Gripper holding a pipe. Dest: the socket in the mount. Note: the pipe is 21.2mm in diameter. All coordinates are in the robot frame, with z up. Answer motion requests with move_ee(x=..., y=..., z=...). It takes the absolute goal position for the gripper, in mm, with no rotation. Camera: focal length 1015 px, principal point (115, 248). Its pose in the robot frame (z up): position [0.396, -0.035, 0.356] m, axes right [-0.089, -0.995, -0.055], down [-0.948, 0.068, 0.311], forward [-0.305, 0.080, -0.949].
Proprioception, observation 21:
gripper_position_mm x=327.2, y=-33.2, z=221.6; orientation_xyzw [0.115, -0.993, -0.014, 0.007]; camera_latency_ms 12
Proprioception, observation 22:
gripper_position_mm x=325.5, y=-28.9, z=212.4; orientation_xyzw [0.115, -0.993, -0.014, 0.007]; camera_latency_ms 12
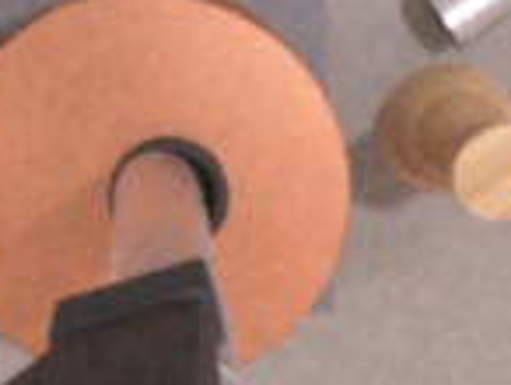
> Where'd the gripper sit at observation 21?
x=327.2, y=-33.2, z=221.6
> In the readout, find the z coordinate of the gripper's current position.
212.4 mm
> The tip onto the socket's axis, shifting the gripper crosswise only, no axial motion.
move_ee(x=323.0, y=-31.7, z=212.4)
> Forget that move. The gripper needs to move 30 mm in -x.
move_ee(x=295.5, y=-28.9, z=212.4)
